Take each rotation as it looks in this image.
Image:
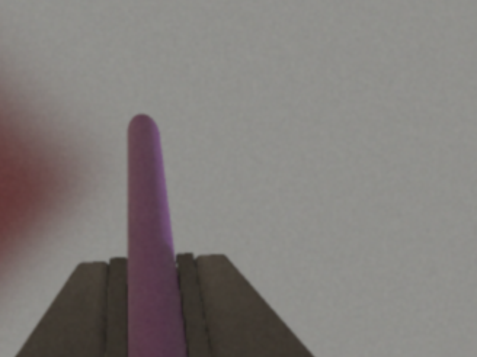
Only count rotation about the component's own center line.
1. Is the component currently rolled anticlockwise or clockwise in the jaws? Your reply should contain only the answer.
Anticlockwise
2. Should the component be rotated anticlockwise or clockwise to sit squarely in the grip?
Clockwise
